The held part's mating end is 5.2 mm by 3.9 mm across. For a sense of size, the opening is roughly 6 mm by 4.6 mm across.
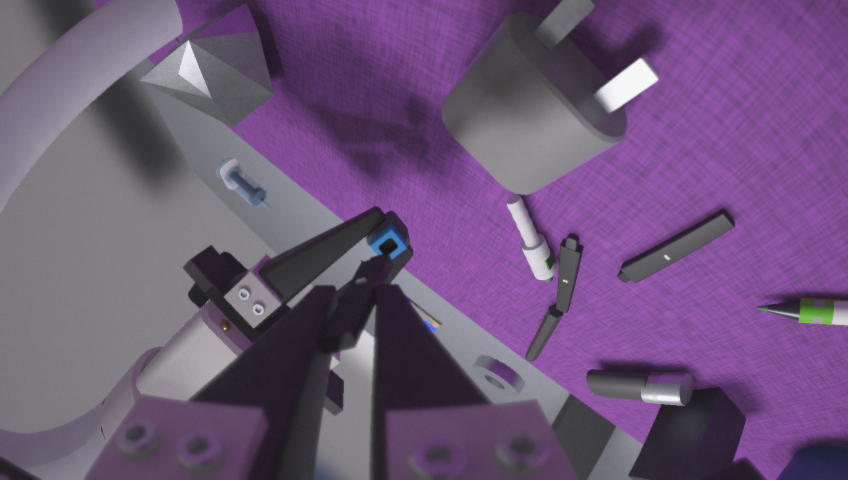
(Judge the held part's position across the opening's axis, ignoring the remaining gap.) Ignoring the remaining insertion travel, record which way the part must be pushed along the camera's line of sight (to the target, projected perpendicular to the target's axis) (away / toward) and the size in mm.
Toward, 1.1 mm
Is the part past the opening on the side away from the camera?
Yes
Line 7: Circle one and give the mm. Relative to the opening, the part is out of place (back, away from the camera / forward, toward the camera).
Back, away from the camera, 1.1 mm
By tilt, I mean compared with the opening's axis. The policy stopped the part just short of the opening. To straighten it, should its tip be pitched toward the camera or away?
Its tip should be pitched toward the camera.
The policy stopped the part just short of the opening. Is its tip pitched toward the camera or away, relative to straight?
Its tip is pitched away from the camera.
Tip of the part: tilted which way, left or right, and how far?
7° to the right
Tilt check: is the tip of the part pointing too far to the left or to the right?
right
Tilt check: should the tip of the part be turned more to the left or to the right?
left
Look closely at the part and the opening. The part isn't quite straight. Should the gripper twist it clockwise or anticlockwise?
anticlockwise
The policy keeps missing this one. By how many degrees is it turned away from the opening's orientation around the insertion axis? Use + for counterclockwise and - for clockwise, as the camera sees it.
-20°
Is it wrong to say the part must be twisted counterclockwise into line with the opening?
No
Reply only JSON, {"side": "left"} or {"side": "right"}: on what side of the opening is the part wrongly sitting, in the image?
{"side": "left"}
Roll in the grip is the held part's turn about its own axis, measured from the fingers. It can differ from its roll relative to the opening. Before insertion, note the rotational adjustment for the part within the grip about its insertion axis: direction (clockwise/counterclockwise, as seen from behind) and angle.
Clockwise, 18°
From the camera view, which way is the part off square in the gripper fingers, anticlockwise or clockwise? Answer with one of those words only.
anticlockwise
